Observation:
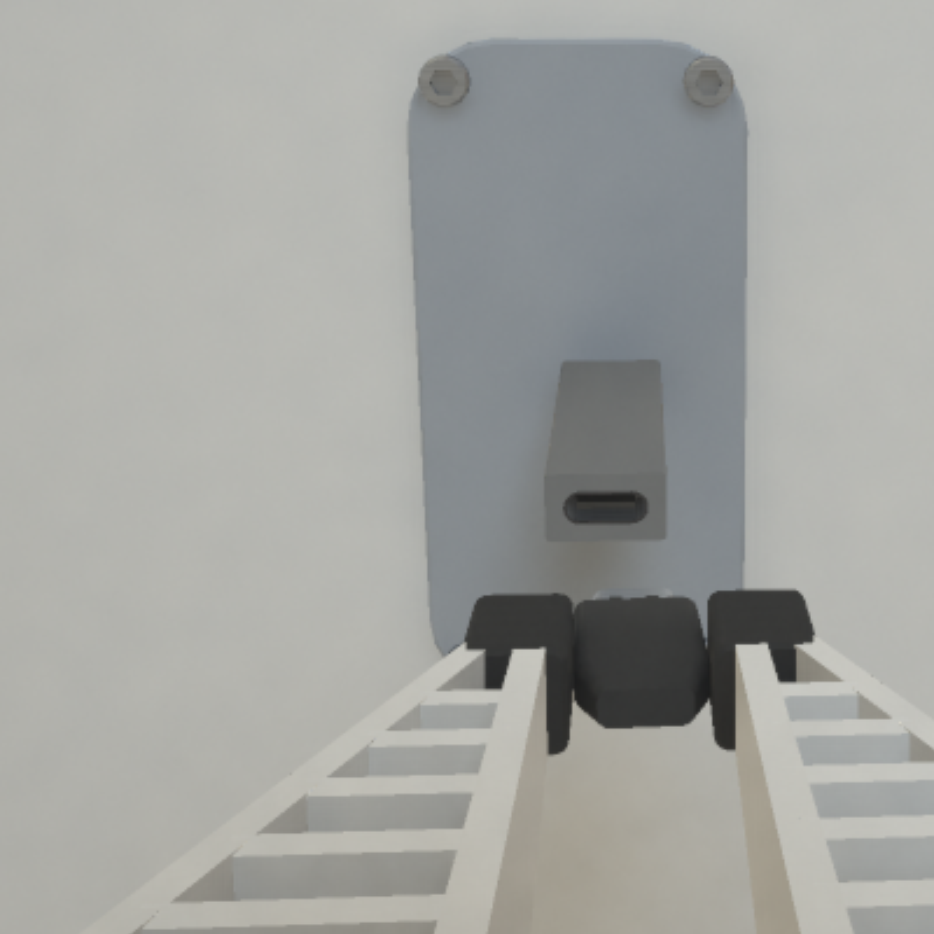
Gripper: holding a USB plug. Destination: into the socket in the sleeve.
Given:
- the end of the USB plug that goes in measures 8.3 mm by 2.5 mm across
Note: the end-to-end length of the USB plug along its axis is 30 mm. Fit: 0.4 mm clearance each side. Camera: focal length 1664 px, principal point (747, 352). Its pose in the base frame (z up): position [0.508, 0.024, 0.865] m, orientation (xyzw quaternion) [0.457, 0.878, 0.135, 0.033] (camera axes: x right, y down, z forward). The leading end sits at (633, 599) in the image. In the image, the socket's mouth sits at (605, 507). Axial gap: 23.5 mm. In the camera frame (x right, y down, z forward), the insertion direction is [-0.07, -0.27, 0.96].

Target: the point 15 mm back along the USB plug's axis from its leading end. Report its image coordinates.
(639, 648)
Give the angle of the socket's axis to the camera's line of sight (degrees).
20.8
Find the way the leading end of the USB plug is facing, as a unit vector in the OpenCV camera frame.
[-0.10, -0.16, 0.98]
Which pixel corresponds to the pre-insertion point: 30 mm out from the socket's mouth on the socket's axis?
(601, 616)
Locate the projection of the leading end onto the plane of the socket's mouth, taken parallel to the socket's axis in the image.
(633, 516)
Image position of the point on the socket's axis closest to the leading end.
(602, 589)
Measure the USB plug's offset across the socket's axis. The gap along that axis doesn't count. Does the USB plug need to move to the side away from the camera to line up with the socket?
No
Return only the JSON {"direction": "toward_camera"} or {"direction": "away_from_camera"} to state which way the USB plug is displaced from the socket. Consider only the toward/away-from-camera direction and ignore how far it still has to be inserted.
{"direction": "away_from_camera"}
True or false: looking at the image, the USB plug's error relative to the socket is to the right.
True
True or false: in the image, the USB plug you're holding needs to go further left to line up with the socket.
True
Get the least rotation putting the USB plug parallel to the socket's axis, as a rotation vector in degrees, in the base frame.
[-2, 6, 0]
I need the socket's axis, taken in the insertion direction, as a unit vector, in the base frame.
[0.00, 0.00, -1.00]
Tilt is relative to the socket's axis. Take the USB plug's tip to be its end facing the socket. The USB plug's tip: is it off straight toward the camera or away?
Away, by 6.3°.
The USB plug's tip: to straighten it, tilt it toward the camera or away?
Toward, by 6.3°.
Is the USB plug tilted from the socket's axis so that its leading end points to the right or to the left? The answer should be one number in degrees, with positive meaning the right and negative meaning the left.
-2.0
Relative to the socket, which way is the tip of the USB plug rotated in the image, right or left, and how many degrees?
Left, 2.0 degrees
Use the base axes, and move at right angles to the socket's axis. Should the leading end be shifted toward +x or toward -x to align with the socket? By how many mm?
1 mm +x
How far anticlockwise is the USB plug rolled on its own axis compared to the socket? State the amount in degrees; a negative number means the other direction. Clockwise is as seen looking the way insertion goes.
0.0
